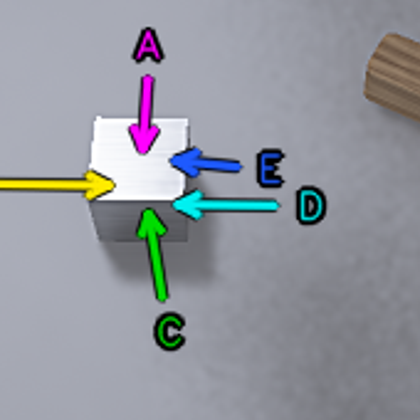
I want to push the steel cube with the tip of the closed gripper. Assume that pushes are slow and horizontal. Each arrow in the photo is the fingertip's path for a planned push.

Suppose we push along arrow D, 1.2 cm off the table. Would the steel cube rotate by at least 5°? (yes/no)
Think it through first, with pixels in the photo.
The push goes from [274, 205] to [178, 204].
In the photo, it goes mostly left.
The center of mass is at [142, 180]. Projected to the push's height, it's at [143, 186].
The push's line passes below the center of mass.
Pushing left, below the center of mass, turns it clockwise.
Answer: yes
